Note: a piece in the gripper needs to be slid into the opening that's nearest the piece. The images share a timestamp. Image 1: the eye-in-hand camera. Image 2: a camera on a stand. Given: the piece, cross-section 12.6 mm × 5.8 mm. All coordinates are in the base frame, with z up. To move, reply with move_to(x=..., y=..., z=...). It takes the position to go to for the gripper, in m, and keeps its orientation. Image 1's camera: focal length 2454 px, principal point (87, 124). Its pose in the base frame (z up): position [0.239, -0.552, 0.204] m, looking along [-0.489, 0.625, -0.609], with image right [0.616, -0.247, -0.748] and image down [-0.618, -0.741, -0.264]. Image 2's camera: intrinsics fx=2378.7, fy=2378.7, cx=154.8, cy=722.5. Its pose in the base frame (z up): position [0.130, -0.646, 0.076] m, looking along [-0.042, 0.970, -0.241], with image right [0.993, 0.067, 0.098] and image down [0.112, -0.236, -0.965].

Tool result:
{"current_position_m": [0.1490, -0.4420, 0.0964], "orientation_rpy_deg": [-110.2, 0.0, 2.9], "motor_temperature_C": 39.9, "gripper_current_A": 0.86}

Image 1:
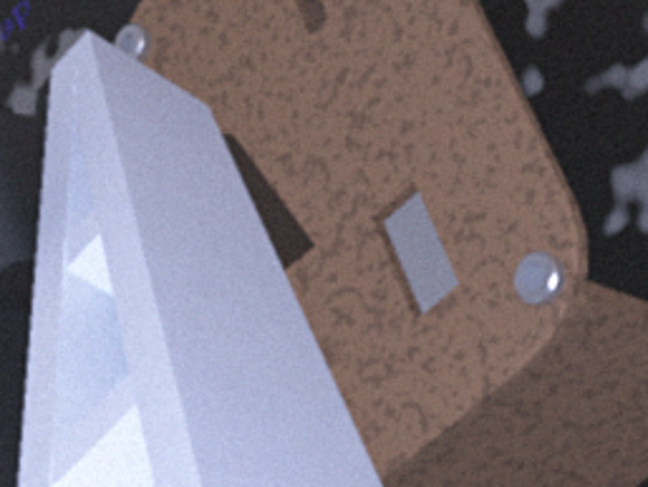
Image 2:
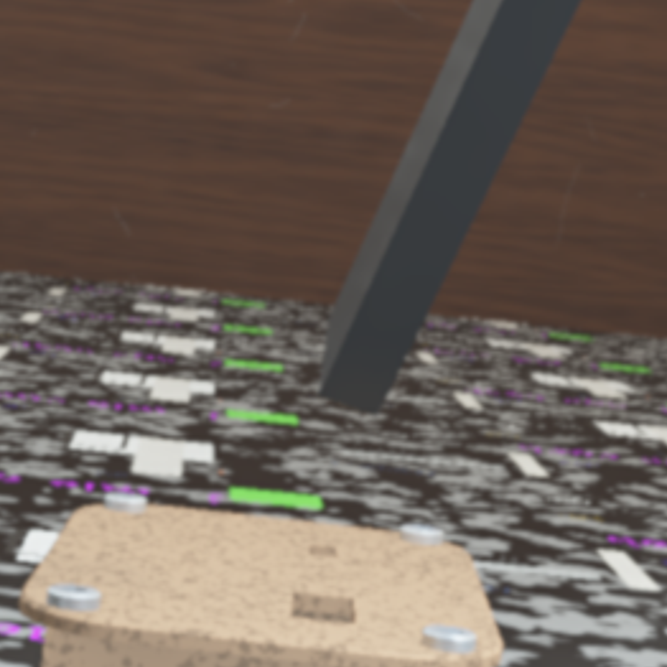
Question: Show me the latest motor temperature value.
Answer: 39.9 C
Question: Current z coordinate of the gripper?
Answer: 0.0964 m
